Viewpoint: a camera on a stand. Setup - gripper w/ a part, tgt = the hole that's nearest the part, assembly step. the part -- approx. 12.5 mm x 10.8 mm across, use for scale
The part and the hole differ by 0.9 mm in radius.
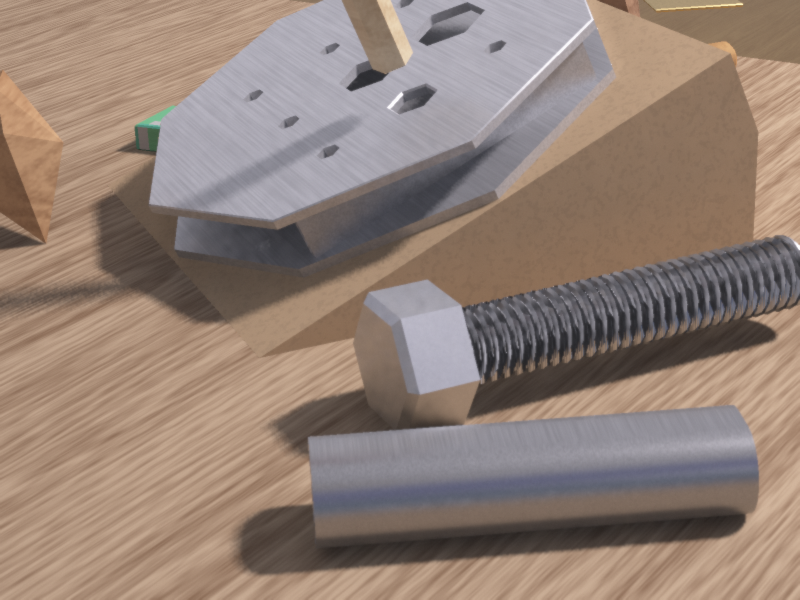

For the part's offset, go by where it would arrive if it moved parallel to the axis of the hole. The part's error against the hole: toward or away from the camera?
Away
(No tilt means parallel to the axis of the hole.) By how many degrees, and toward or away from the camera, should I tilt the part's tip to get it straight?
5 degrees, toward the camera.
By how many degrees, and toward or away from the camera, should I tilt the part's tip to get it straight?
5 degrees, toward the camera.
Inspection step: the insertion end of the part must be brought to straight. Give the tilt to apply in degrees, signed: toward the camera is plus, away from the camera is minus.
5°
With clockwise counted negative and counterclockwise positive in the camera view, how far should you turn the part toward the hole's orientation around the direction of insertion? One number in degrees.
-10°
